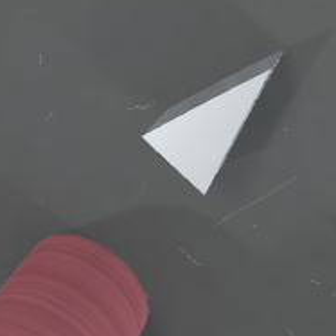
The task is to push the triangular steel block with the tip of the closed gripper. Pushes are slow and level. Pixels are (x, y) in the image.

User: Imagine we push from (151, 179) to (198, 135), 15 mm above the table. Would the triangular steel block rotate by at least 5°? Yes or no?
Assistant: No
